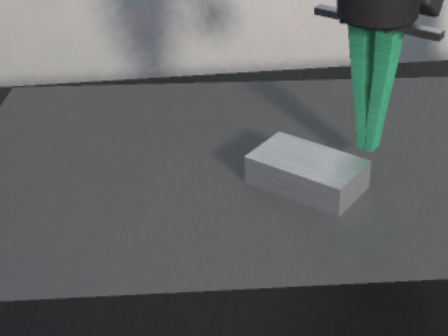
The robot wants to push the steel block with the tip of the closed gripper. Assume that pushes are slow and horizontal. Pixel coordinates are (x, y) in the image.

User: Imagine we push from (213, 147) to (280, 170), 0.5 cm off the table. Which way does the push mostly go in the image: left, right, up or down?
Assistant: right

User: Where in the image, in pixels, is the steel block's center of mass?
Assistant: (307, 171)

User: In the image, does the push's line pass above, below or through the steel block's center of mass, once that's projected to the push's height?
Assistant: Through it

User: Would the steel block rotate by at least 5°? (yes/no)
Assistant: no
